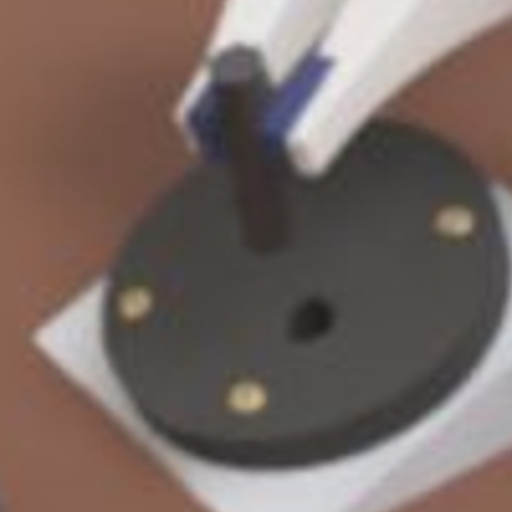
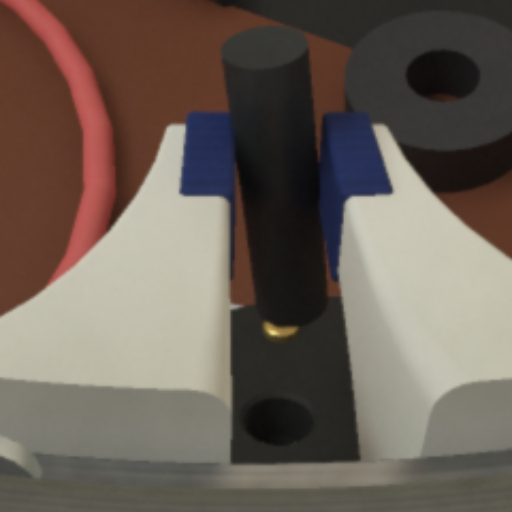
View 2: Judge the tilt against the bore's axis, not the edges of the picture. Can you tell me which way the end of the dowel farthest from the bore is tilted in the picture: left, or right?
Left
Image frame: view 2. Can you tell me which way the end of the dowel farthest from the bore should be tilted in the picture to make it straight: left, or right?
Right
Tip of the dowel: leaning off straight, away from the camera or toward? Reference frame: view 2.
Away
